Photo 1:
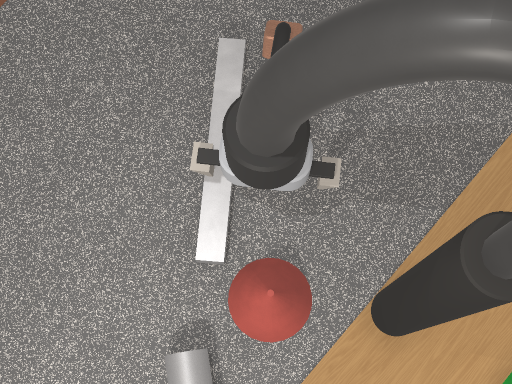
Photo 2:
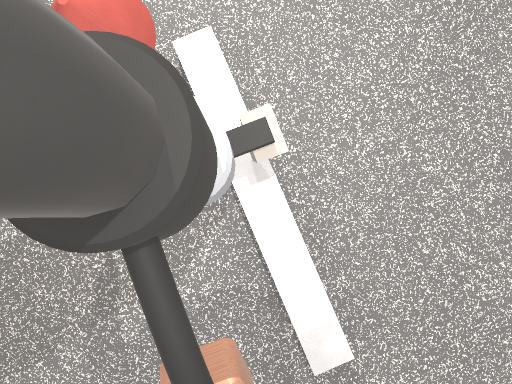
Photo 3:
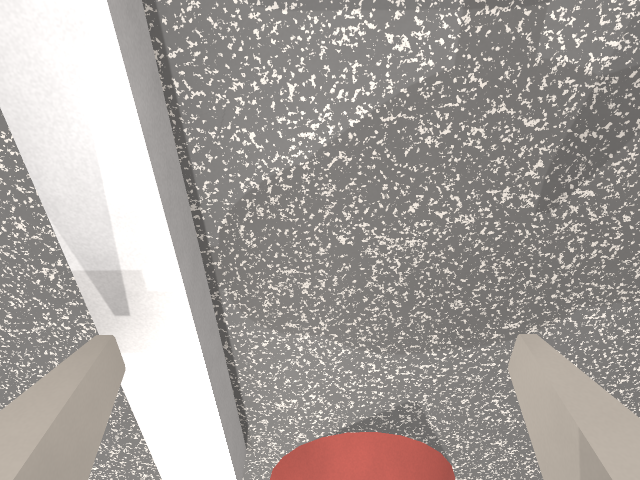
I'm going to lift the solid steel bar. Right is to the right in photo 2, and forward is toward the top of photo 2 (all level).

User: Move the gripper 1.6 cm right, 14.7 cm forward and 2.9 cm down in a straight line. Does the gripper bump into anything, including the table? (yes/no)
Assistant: yes
